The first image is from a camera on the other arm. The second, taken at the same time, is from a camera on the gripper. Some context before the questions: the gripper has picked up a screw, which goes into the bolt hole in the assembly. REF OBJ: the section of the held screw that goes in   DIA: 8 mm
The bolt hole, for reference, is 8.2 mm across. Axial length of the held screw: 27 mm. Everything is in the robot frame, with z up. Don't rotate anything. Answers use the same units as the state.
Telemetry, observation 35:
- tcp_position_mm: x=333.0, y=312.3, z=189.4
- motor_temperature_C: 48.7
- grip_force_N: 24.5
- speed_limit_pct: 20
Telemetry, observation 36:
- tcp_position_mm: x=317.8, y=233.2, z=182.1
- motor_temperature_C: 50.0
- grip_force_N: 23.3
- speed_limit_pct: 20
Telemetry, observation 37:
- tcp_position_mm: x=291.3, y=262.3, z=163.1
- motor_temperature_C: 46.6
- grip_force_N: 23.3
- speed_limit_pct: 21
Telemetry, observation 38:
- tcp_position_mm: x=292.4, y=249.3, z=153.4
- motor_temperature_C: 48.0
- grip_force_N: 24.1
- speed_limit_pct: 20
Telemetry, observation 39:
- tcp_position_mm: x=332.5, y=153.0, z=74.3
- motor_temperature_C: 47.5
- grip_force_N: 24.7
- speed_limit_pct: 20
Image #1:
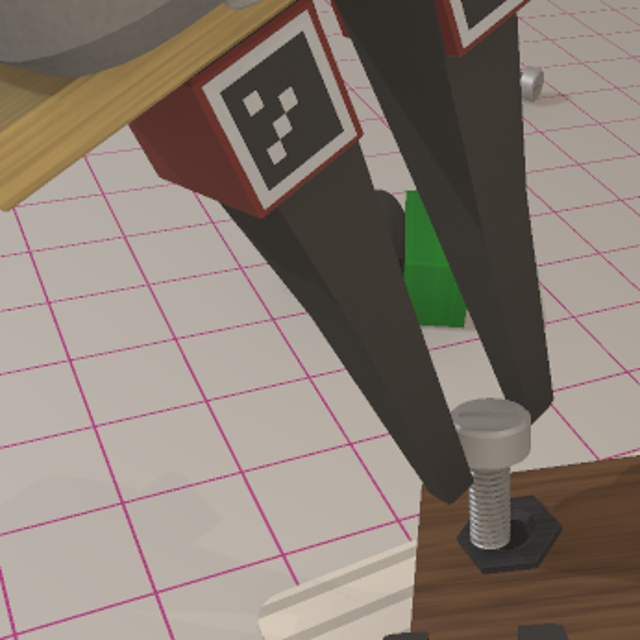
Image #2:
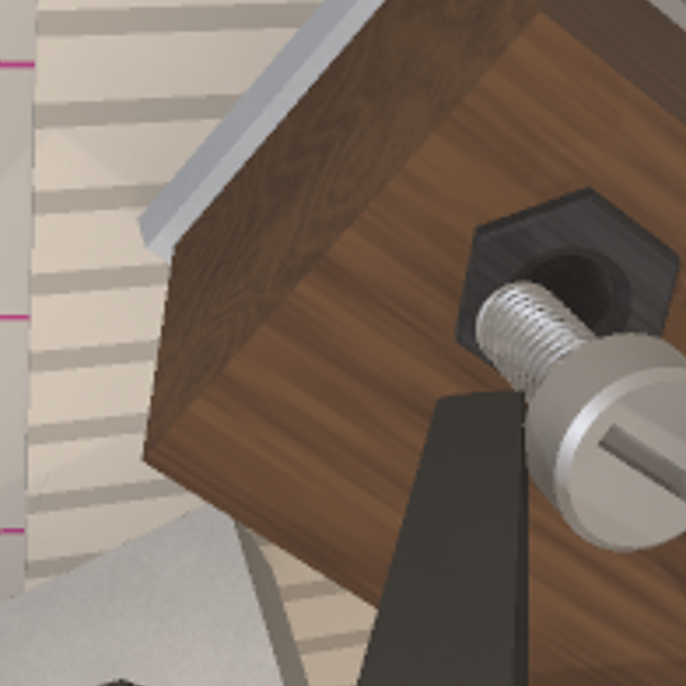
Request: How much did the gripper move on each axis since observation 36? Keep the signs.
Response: x=14.7, y=-80.2, z=-107.8
